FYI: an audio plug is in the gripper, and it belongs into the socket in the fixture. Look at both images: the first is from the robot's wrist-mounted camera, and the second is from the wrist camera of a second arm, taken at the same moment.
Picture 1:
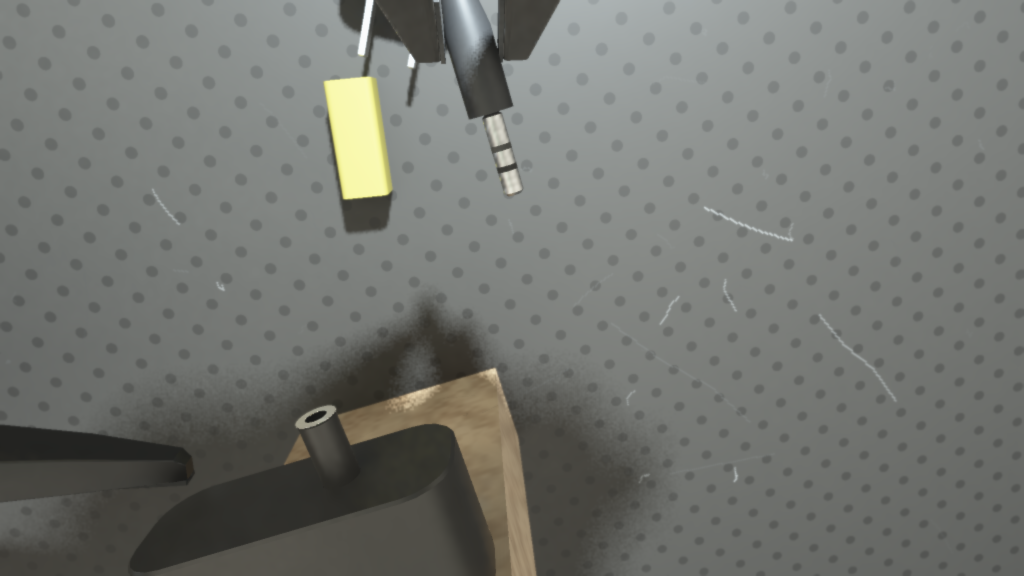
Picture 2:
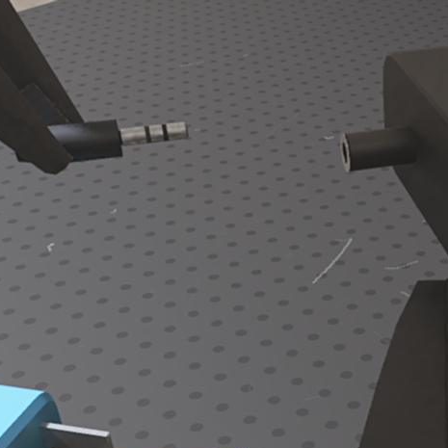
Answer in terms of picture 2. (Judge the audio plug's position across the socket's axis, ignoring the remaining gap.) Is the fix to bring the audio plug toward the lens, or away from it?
Toward the lens, 43.7 mm.

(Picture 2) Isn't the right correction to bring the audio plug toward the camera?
Yes

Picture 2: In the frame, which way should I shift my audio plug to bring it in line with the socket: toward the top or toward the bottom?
bottom

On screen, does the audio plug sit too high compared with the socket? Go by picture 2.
Yes

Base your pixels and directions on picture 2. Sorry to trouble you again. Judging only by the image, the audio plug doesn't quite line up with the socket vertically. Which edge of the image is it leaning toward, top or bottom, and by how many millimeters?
Top, 7.8 mm
